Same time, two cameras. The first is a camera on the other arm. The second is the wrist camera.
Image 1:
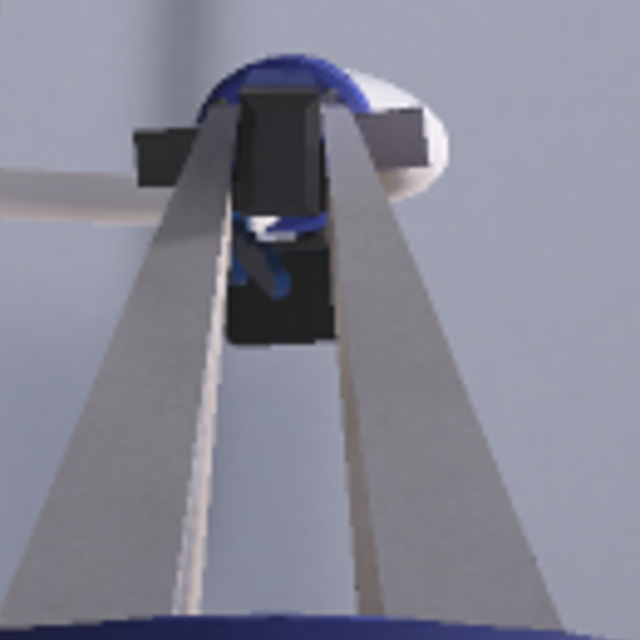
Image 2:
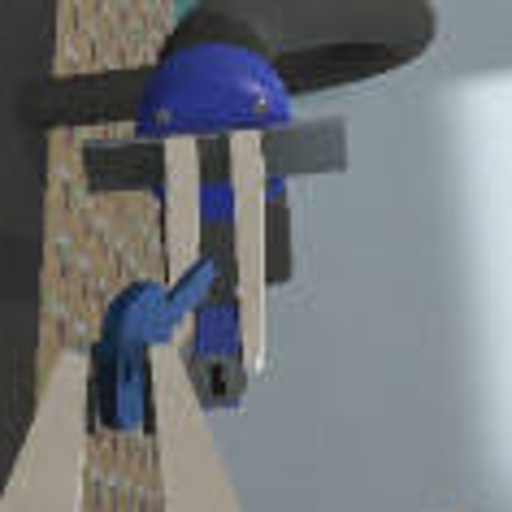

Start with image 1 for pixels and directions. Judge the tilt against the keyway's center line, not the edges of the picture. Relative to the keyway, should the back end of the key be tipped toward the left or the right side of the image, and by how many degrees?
Toward the right side, 15 degrees

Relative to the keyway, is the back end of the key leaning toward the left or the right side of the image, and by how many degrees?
Toward the left side, 15 degrees

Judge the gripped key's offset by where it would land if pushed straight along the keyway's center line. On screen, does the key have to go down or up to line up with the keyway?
Up

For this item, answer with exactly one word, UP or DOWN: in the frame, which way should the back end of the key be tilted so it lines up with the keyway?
DOWN

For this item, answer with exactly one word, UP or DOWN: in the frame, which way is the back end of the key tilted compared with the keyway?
UP
